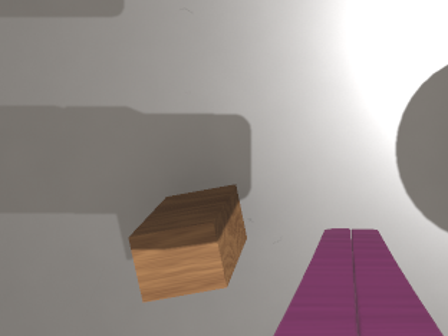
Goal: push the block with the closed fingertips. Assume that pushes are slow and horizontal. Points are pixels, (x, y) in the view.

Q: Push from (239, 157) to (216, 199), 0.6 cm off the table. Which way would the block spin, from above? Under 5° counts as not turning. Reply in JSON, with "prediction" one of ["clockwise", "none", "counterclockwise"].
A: {"prediction": "clockwise"}
